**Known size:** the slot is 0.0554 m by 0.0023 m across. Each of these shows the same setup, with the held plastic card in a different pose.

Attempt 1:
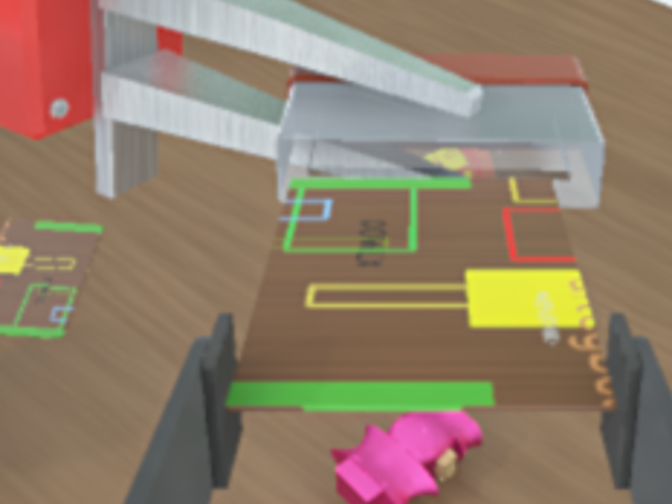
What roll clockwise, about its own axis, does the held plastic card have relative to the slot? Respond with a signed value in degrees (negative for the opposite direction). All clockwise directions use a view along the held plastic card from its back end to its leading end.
-1
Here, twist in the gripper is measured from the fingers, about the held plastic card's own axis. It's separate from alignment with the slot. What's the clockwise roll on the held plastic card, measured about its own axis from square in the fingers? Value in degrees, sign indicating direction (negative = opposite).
0
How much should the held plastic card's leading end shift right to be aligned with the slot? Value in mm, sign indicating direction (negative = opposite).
3.9
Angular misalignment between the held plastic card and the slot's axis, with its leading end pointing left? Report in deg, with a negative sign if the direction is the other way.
0
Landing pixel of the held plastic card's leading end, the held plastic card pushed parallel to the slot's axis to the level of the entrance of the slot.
[421, 173]

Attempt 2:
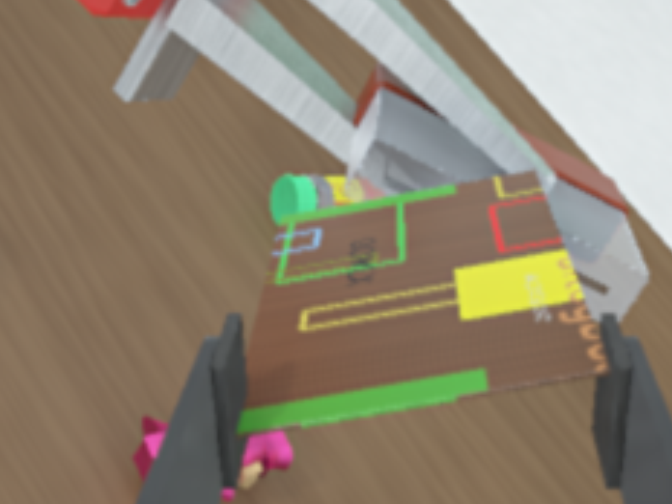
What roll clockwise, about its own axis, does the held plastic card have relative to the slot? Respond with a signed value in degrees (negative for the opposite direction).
-39
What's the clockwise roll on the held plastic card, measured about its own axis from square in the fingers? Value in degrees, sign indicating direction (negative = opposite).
-11
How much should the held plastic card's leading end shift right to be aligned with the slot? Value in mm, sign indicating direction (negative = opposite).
18.8
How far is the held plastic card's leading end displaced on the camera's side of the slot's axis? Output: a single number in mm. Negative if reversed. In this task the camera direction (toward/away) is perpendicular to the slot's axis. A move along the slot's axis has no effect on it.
12.6
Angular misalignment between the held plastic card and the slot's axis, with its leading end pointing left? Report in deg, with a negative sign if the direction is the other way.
2
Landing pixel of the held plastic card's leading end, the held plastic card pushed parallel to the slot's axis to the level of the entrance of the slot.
[408, 189]

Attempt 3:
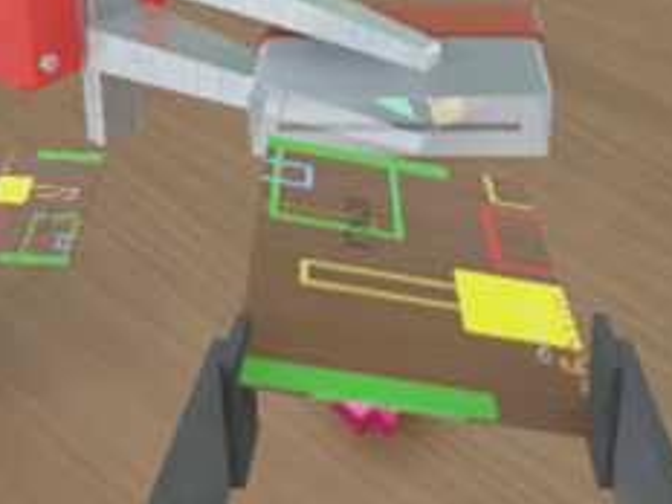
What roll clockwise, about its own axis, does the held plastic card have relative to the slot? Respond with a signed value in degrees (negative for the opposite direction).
13
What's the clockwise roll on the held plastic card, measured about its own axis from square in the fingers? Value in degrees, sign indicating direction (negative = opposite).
13
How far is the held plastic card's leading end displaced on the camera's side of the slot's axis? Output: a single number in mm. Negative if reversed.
4.3
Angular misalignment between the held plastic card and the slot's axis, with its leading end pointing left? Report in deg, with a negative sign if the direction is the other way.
4
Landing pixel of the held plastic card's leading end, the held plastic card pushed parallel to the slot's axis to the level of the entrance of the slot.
[400, 109]

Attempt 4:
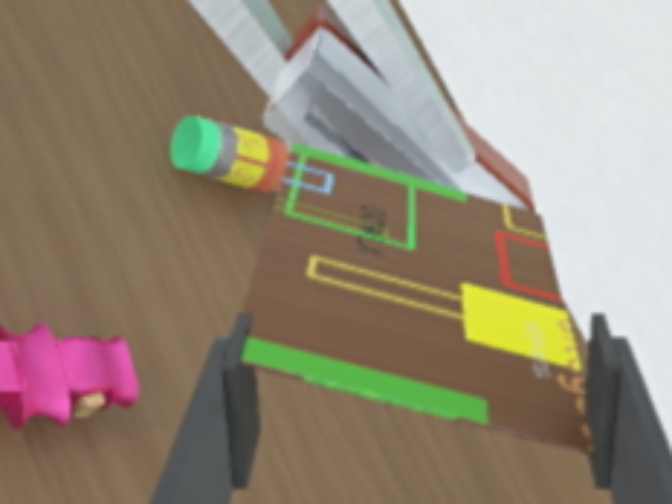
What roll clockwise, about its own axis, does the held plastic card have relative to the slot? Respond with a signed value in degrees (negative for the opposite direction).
-25
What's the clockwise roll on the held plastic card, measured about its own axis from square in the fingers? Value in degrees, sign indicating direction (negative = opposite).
17
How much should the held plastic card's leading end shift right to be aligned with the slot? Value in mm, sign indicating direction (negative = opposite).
-2.3
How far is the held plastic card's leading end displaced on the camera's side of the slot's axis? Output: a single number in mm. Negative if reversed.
5.7
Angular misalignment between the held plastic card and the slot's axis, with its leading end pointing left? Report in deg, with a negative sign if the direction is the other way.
0
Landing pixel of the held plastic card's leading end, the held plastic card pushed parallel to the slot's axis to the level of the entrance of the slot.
[419, 176]

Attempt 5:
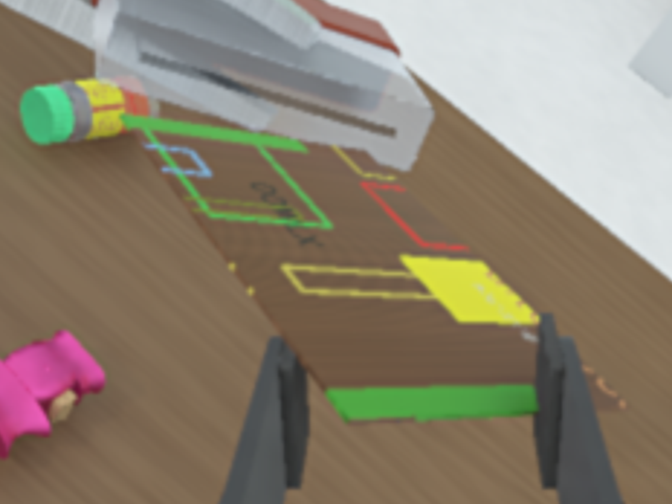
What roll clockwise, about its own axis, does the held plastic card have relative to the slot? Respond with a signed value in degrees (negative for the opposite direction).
-1
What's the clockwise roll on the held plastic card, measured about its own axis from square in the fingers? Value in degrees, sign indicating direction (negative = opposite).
26
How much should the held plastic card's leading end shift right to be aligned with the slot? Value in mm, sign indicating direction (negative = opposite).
6.6
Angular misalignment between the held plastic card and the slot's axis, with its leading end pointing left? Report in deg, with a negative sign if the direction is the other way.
14
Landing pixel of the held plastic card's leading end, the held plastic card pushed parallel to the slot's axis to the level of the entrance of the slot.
[242, 105]
